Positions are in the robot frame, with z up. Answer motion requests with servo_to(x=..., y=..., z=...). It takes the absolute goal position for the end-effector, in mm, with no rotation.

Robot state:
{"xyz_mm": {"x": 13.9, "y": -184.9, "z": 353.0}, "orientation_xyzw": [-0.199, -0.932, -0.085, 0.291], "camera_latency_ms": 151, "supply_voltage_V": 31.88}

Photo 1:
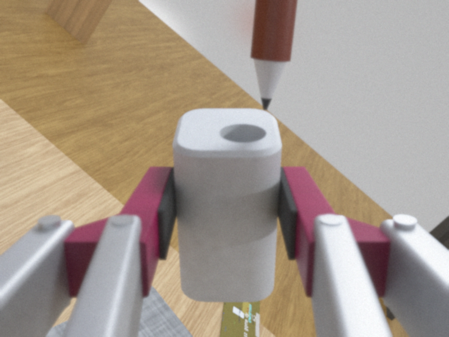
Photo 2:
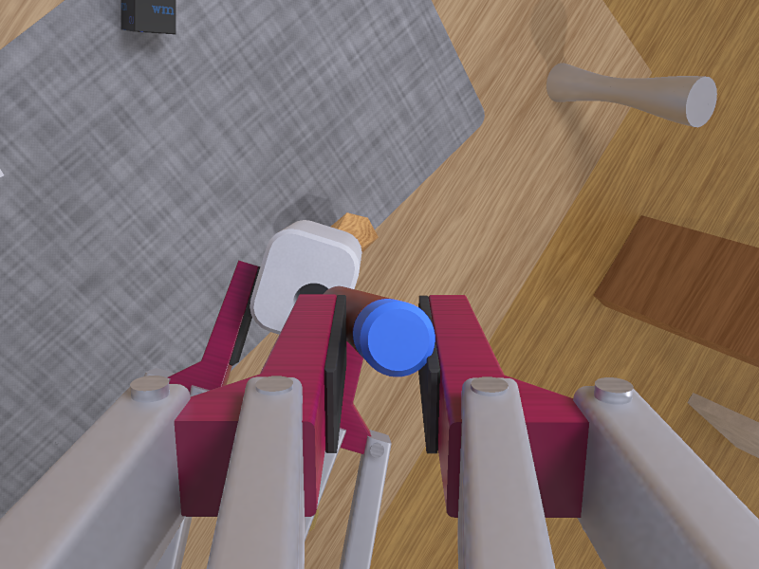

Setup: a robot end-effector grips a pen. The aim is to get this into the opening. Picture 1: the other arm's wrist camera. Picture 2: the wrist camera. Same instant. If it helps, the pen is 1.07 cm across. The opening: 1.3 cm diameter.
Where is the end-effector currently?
{"x": 13.9, "y": -184.9, "z": 353.0}
